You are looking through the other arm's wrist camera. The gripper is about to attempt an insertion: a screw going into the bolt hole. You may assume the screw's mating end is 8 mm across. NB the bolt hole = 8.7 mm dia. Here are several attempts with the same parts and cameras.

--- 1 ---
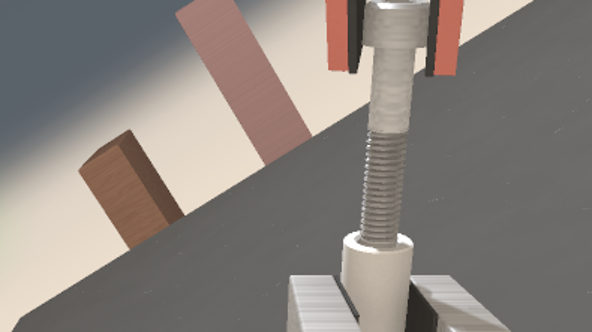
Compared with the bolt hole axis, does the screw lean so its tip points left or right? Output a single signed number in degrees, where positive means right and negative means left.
0
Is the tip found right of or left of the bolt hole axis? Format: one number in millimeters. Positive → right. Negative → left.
0
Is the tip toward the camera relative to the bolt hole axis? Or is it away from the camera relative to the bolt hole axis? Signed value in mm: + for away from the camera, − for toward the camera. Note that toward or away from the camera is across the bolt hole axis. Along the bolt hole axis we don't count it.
0
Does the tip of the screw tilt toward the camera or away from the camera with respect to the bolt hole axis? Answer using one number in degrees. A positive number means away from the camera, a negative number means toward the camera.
0
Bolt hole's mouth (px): (378, 240)
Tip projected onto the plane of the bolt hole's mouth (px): (378, 240)

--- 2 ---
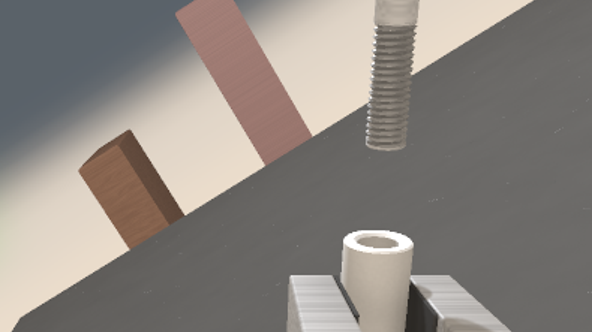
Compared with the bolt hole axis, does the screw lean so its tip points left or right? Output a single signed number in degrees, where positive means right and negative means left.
0
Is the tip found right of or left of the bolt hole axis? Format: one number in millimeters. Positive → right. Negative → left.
0
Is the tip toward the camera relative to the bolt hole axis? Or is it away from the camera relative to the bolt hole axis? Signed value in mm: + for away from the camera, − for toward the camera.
-4
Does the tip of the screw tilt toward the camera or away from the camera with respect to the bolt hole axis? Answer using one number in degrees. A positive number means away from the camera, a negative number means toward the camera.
+2
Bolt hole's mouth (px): (378, 240)
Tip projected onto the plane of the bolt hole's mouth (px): (376, 246)

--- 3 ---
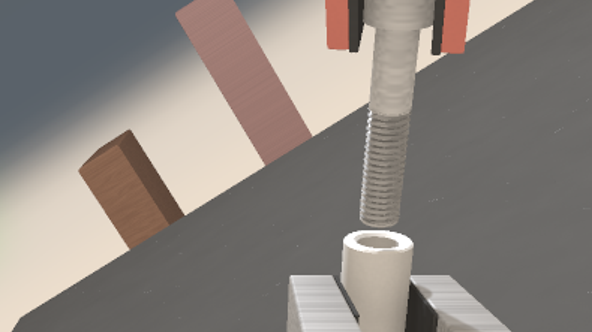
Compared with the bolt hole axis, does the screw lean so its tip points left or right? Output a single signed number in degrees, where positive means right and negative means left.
-1
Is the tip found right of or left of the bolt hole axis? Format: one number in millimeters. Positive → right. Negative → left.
0
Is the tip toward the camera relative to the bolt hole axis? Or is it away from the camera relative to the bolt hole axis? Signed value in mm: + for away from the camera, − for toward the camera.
-5
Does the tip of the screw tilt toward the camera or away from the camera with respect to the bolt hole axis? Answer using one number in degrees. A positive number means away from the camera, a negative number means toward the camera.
+9
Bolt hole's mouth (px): (378, 240)
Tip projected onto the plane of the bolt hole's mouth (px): (376, 247)

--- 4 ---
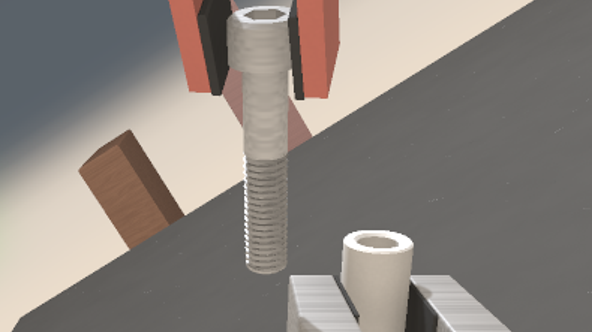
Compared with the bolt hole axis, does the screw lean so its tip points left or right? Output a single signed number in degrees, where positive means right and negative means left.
+1
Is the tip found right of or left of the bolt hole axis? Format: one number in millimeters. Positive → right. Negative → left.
-22
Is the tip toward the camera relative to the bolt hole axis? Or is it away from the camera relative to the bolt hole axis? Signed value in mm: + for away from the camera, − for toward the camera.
-20
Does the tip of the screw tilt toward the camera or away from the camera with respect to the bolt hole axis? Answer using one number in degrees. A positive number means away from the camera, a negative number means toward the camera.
+9
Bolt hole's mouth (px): (378, 240)
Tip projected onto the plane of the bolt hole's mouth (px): (266, 268)

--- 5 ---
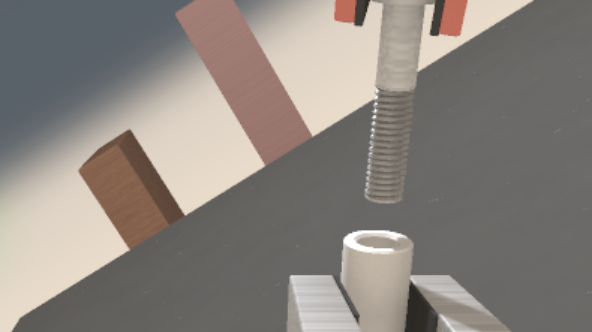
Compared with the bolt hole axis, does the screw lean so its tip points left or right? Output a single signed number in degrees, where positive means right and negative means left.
-1
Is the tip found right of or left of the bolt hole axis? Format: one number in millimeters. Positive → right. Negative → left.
0
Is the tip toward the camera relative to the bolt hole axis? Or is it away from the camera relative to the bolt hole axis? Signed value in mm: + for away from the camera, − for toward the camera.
+4
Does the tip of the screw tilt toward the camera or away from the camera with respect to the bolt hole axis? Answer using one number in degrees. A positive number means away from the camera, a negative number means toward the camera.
+2
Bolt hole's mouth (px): (378, 240)
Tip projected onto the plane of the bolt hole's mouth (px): (380, 233)

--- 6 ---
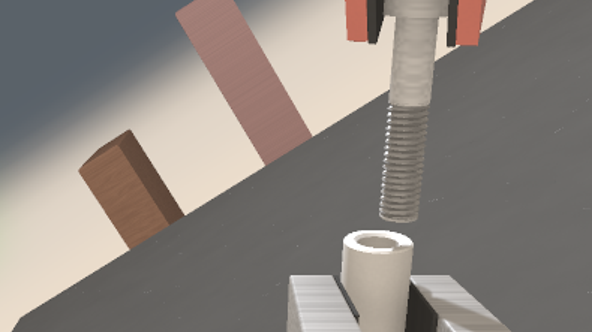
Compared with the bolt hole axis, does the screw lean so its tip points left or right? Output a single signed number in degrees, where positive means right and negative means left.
0
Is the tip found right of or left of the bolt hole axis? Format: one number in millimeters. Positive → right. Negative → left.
+4
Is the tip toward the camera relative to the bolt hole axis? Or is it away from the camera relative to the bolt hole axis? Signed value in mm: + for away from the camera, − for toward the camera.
-2
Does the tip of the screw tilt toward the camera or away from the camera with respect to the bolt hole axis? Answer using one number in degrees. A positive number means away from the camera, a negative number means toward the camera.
0
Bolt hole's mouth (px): (378, 240)
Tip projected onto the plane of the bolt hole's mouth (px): (395, 244)

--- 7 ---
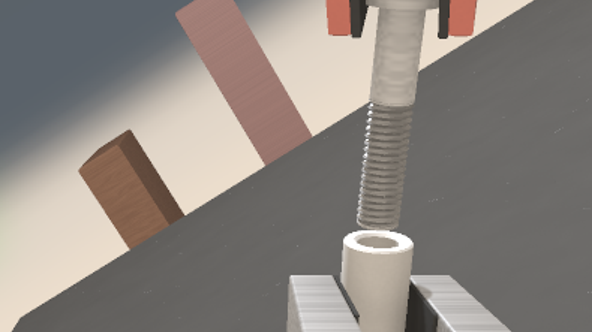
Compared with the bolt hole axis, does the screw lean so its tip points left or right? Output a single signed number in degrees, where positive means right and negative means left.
-2
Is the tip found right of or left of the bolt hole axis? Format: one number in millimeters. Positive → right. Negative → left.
0
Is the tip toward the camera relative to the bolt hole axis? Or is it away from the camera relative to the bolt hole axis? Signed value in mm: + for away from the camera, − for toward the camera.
-16
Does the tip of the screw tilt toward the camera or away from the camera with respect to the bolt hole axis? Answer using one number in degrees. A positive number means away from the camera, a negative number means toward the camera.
+2
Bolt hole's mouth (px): (378, 240)
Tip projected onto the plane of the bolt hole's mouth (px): (373, 267)
